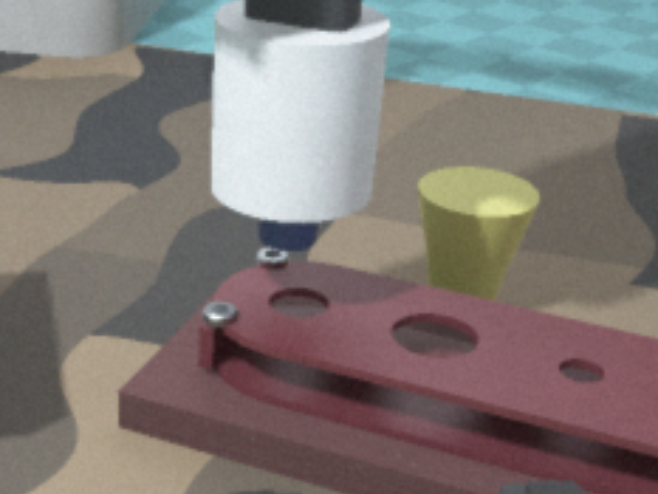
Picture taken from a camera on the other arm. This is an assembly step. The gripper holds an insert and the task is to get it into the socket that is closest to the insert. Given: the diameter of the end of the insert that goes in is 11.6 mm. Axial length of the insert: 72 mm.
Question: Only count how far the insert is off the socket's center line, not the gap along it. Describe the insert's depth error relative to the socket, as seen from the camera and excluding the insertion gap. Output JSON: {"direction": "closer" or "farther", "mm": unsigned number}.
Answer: {"direction": "farther", "mm": 3.6}

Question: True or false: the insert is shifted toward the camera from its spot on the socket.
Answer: False

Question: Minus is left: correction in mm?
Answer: 3.0 mm
